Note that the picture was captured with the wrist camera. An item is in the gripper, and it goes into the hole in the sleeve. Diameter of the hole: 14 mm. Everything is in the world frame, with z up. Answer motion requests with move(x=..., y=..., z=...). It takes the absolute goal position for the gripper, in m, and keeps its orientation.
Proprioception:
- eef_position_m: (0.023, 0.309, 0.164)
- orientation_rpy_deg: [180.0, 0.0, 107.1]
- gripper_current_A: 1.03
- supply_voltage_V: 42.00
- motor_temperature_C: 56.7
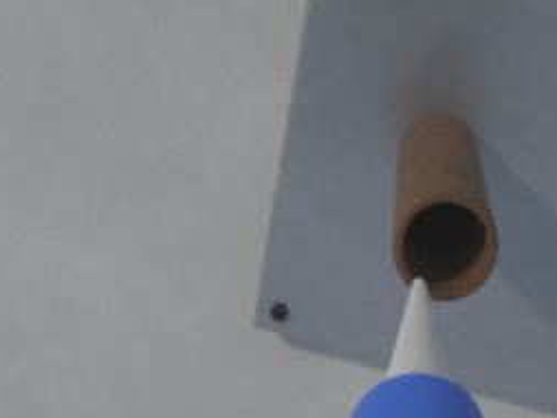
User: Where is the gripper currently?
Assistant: (0.023, 0.309, 0.164)
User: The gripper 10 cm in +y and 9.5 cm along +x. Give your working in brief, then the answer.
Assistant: Now at (0.023, 0.309, 0.164)
Move by (0.095, 0.100, 0.000)
x: 0.023 + 0.095 = 0.118
y: 0.309 + 0.100 = 0.409
z: 0.164 + 0.000 = 0.164
So: move(x=0.118, y=0.409, z=0.164)
